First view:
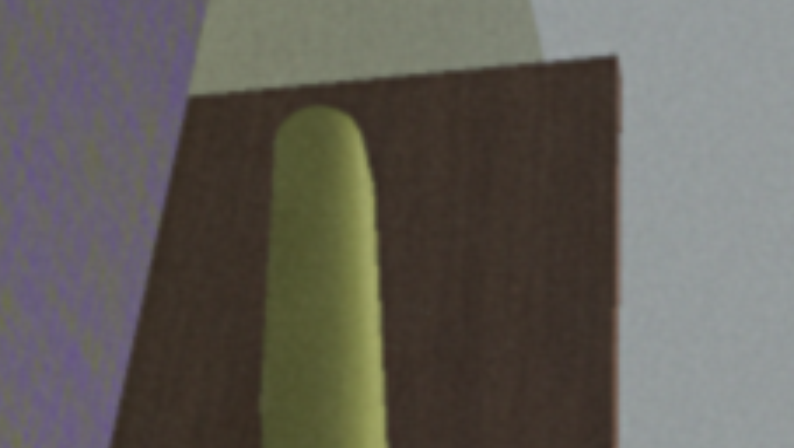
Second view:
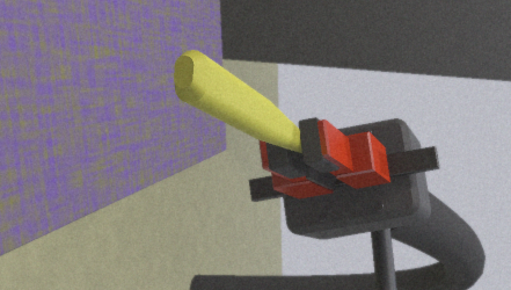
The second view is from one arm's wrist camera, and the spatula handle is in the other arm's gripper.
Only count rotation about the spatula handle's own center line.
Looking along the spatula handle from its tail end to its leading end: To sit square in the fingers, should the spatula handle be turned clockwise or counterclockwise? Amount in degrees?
clockwise, 12°
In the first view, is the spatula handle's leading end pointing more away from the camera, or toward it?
away
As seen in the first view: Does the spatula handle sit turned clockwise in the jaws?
no
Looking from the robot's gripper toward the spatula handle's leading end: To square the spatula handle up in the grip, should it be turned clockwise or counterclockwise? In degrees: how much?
clockwise, 12°
